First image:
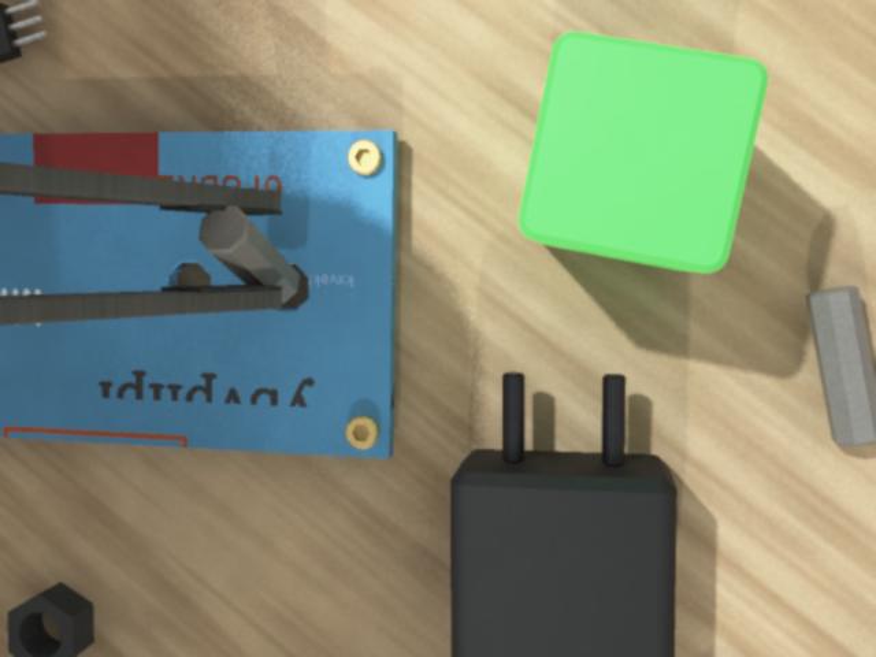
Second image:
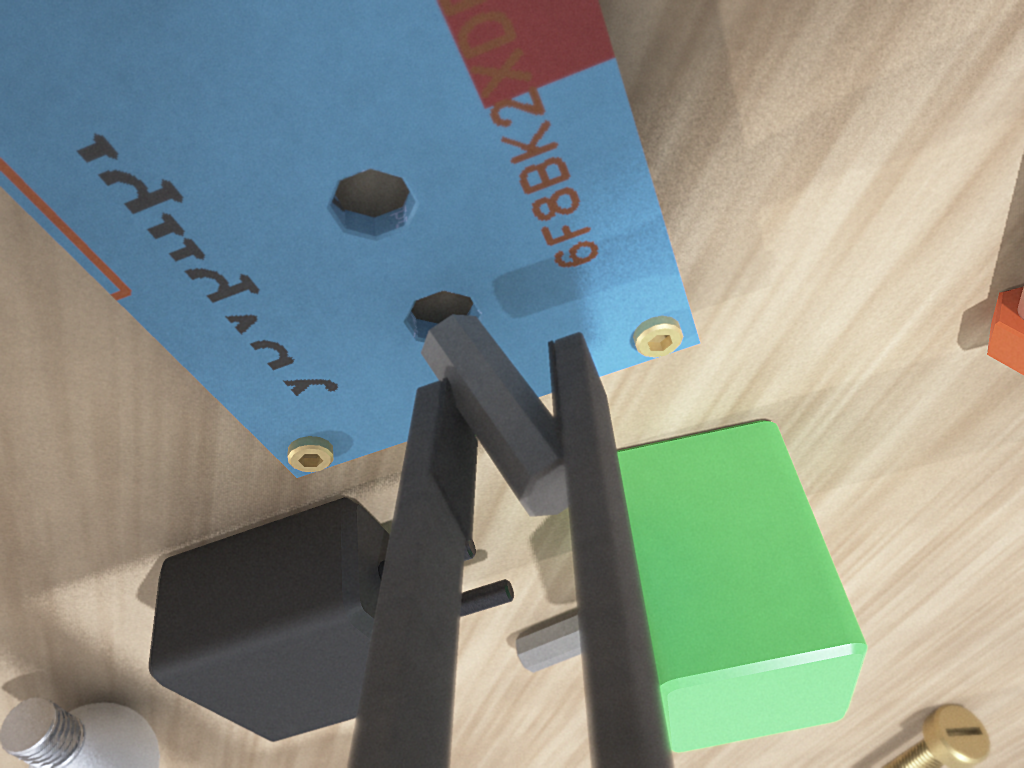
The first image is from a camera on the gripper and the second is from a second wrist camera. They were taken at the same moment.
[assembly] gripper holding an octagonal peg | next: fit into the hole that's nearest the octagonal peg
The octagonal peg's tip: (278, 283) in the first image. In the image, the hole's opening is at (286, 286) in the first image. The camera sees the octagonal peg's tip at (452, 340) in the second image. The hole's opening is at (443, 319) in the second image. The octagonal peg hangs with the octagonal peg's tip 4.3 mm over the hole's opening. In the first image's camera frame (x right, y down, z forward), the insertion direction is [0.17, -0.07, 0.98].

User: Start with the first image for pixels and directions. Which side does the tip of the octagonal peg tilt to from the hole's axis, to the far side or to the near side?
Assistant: far side

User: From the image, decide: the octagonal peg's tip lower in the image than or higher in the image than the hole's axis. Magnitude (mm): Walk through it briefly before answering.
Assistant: Tip at (278, 283), hole at (286, 286)
Gap along the axis ≈ 4.3 mm
Pushed straight in, it lands at (286, 283)
Its miss has a component of 3.8 px toward the top of the picture
Scale that way ≈ 4.84 px/mm
Offset = 3.8 / 4.84 = 0.8 mm
=> higher, 0.8 mm

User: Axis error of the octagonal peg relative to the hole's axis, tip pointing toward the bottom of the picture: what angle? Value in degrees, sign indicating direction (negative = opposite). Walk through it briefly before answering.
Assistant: Tip at (278, 283)
20 mm back along its center line: (242, 247)
If it were straight, that would be at (239, 286)
The difference has a component of 38.2 px toward the top of the picture
At about 5.57 px/mm, that's 38.2 / 5.57 = 6.9 mm
Its rear end leans asin(6.9 / 20) = 20° that way, so its tip points toward the bottom of the picture
=> +20
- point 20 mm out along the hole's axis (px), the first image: (249, 289)
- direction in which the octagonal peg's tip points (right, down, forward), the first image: [0.15, 0.27, 0.95]
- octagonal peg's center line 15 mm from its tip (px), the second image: (502, 410)
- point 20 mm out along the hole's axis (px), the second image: (458, 436)
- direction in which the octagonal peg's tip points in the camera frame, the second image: [-0.45, -0.60, 0.66]
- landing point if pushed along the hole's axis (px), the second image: (449, 317)
